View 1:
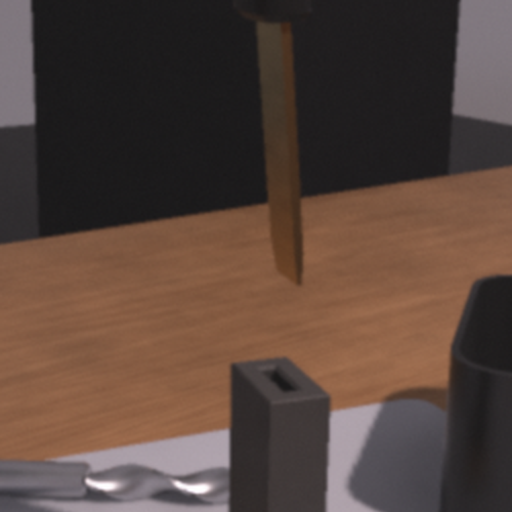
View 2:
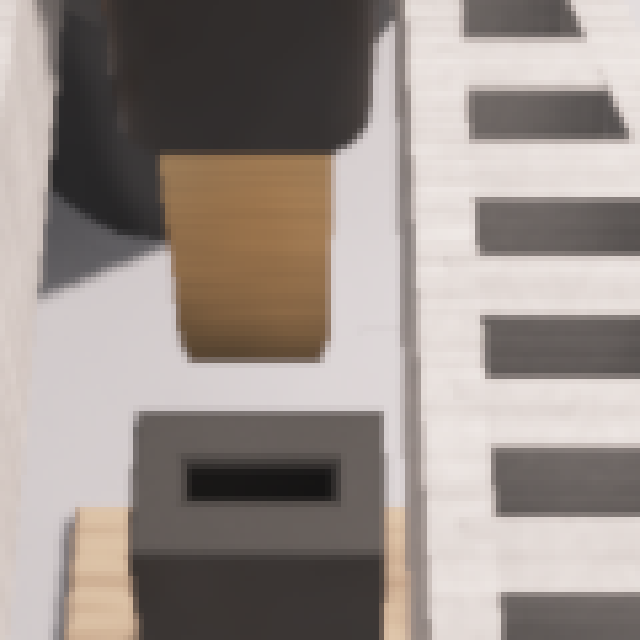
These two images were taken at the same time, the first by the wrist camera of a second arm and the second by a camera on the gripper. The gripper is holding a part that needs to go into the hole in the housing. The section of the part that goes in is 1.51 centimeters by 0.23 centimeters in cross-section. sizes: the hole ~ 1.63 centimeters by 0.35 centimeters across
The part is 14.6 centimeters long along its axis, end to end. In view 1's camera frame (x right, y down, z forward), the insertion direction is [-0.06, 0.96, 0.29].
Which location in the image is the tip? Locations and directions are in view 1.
(288, 277)

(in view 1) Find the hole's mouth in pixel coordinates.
(279, 378)

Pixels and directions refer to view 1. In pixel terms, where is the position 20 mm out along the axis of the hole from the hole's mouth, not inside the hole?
(281, 300)

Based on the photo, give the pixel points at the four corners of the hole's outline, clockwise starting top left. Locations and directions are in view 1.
(261, 367), (274, 366), (298, 388), (285, 390)

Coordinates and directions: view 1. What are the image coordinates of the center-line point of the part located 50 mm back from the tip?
(275, 67)

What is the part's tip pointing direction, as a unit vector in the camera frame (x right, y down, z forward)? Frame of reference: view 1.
[0.03, 0.94, 0.33]

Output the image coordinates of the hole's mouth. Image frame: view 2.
(258, 480)

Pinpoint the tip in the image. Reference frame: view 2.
(255, 357)

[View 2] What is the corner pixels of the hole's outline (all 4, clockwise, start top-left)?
(184, 463), (332, 463), (332, 497), (183, 497)

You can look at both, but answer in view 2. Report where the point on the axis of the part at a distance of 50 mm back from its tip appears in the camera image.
(247, 147)

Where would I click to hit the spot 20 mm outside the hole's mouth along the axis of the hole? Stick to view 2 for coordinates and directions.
(255, 398)

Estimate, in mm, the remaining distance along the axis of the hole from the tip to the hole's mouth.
25.5 mm

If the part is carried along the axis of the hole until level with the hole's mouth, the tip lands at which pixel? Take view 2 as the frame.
(259, 464)

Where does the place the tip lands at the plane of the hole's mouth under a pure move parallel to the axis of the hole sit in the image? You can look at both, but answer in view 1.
(285, 377)

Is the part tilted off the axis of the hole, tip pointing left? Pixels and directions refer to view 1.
no

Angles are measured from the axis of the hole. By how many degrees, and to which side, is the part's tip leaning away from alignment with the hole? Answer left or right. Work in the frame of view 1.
5 degrees, right

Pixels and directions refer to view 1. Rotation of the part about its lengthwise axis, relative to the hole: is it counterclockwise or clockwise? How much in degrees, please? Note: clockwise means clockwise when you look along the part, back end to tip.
0°

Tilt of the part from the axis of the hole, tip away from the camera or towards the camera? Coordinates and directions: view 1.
away

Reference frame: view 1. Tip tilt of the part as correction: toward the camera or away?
As correction, the tip should be tilted 2° toward the camera.

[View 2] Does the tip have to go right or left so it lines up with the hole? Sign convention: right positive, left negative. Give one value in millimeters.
-0.2
